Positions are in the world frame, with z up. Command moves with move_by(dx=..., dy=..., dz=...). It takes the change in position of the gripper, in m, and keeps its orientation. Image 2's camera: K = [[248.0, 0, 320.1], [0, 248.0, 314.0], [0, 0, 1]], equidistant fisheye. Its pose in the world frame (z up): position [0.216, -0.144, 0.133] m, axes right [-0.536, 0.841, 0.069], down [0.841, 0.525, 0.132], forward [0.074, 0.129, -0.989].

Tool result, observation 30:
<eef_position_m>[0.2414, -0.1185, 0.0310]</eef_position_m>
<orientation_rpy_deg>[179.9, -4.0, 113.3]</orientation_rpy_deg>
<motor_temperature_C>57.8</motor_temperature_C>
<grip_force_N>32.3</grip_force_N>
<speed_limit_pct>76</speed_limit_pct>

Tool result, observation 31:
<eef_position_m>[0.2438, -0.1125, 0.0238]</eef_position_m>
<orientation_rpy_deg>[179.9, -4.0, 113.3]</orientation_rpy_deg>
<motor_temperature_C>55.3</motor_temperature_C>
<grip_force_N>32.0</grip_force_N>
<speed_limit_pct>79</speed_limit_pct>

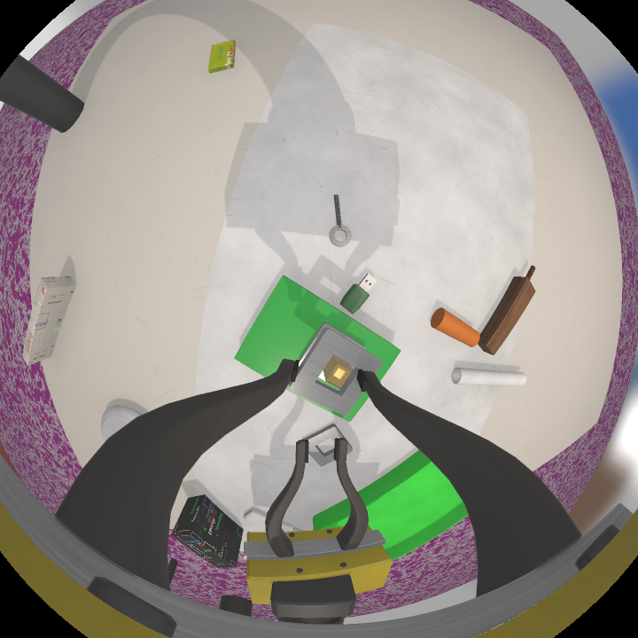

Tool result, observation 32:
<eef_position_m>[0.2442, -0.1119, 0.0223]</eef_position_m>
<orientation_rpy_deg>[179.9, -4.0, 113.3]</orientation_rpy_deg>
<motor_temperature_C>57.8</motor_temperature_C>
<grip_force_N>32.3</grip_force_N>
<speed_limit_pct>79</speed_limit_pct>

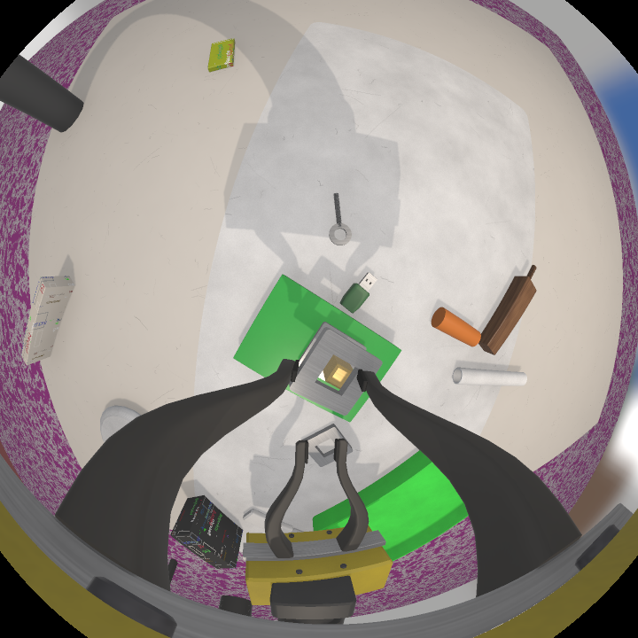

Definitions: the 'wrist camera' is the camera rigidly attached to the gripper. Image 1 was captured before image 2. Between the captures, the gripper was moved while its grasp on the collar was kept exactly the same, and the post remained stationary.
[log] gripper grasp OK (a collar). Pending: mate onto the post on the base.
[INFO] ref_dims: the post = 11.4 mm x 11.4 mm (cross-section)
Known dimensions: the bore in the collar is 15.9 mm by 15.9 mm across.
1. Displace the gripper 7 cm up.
move_by(dx=0.0000, dy=0.0000, dz=0.0700)

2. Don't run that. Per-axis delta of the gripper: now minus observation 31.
[0.0004, 0.0006, -0.0015]
